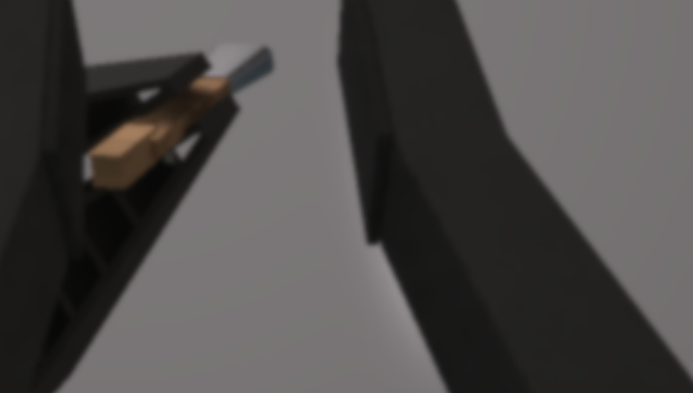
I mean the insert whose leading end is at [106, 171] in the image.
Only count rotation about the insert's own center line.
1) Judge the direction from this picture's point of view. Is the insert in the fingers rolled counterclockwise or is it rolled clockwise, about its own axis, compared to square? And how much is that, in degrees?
31.6° clockwise
